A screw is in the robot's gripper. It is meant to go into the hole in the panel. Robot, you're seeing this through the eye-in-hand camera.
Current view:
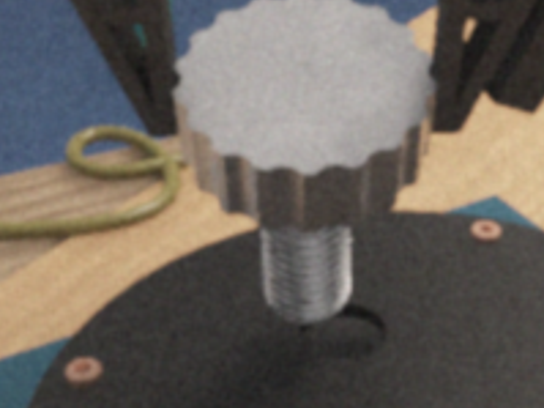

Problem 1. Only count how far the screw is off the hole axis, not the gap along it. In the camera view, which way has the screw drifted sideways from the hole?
To the left
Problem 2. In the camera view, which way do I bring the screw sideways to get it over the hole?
To the right
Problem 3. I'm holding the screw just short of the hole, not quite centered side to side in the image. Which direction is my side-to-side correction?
Rightward.
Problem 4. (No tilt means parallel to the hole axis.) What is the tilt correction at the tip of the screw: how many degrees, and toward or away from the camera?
17.2° toward the camera
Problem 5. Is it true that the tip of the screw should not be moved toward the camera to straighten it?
No
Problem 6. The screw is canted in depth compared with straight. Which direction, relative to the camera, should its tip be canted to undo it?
Toward the camera
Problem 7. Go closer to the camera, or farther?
Farther.
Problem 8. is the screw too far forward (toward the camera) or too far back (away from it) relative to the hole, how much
too far forward, 1.6 mm
